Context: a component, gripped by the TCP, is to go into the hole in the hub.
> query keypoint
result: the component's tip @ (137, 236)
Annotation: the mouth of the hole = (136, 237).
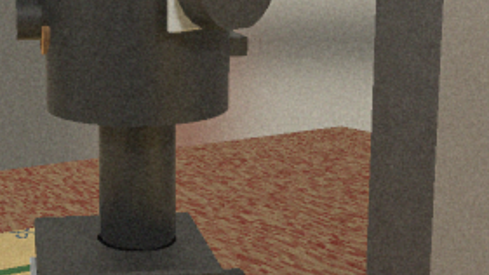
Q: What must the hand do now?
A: It's lined up and straight, so guide it straight in.

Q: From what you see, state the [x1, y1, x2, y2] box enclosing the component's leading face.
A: [101, 224, 173, 249]

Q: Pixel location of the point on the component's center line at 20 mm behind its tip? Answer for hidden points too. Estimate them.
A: (136, 98)

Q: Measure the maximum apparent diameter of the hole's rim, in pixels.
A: 80 px

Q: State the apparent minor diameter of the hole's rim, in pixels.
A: 28 px

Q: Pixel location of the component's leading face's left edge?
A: (101, 235)

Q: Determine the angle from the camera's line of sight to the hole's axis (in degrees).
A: 69.7 deg

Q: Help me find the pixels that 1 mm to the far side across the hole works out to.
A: 2.5

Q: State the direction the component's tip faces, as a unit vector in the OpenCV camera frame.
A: [0.03, 0.98, 0.21]

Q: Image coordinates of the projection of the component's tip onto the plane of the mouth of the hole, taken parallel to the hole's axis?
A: (137, 237)
